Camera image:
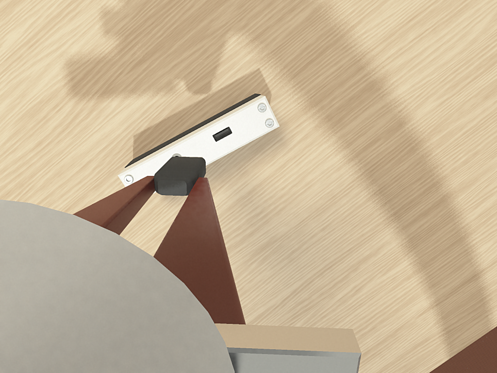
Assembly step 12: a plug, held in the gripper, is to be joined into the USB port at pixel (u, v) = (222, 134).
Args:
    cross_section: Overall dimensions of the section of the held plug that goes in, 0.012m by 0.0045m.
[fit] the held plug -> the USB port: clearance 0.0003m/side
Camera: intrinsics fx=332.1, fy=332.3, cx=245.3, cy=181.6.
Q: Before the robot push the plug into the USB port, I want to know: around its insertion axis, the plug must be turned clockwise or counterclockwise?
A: Counterclockwise
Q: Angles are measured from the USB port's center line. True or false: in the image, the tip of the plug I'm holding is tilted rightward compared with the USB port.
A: True
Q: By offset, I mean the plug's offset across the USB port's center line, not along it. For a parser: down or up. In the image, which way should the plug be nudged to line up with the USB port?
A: up
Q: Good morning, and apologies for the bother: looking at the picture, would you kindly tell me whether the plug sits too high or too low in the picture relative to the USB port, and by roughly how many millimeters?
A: Too low, by 8.8 mm
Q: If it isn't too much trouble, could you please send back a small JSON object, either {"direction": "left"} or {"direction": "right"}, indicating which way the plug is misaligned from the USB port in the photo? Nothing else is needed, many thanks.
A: {"direction": "left"}
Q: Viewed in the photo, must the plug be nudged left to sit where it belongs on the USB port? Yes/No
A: No
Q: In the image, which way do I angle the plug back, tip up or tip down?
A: Tip down
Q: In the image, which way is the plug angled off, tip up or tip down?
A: Tip up
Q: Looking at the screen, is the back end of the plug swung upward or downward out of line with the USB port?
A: downward
